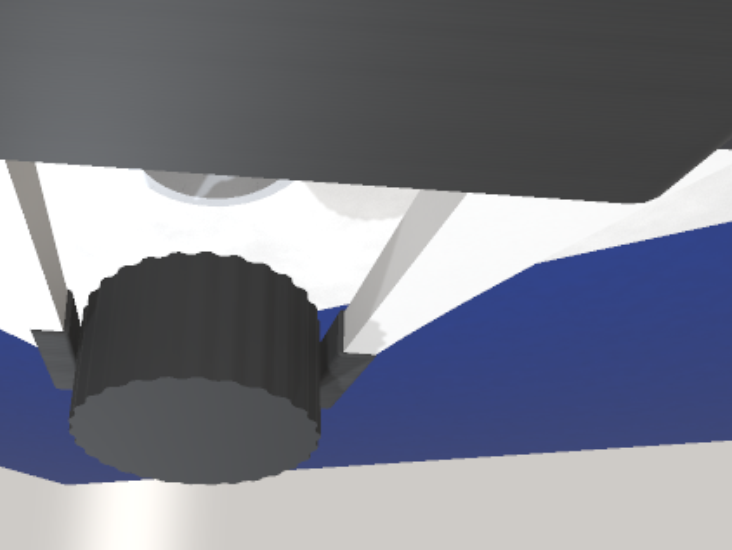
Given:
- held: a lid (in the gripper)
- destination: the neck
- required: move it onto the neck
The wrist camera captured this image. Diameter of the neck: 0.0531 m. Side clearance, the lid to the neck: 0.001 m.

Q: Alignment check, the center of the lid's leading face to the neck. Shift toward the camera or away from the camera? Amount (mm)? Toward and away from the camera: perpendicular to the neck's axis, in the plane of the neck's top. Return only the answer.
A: Toward, 9.4 mm
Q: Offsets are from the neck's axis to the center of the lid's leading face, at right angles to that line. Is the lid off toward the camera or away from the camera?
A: away from the camera
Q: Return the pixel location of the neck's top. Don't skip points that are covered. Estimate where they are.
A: (214, 147)
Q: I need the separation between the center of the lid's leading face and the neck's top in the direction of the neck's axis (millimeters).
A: 46.4 mm
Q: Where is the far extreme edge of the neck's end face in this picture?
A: (210, 206)
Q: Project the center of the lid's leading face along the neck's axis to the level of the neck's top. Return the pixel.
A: (210, 170)
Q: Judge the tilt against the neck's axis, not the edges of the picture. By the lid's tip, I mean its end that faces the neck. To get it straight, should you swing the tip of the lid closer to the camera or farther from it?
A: closer
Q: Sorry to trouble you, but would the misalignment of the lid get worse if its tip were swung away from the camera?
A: Yes
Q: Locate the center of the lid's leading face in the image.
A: (199, 331)
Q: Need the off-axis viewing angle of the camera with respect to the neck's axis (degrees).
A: 52 degrees
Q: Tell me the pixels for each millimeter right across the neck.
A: 3.9
